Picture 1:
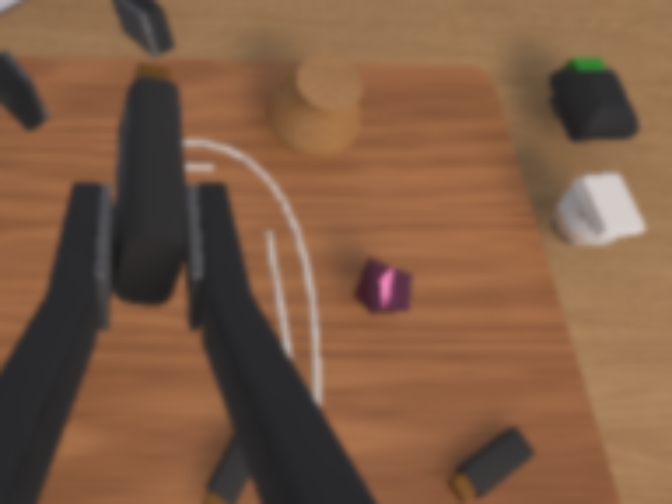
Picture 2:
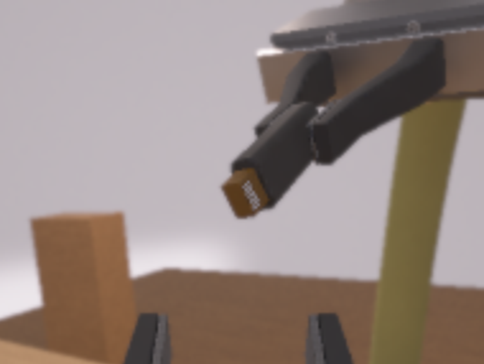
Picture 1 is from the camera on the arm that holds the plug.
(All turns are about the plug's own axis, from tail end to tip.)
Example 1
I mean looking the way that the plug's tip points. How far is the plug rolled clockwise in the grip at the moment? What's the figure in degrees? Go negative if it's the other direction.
12

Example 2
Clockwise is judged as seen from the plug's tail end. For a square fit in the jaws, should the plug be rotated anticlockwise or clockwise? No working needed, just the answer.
Anticlockwise

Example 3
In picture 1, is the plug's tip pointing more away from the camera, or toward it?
Away
